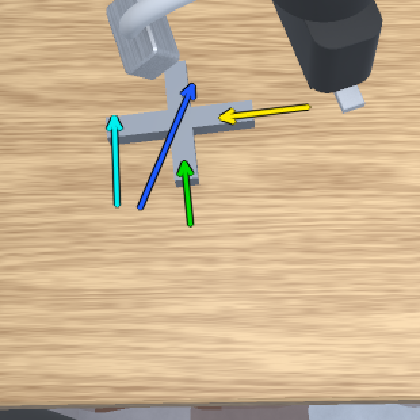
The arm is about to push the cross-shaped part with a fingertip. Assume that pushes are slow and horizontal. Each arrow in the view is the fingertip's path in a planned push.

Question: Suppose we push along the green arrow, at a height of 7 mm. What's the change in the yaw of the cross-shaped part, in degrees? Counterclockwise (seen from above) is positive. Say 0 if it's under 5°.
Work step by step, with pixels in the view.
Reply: The push goes from (190, 224) to (184, 163).
In the view, it goes mostly up.
The center of mass is at (181, 122).
The push's line passes through the center of mass.
Pushing up, through the center of mass, slides it with almost no turn.
Answer: 0
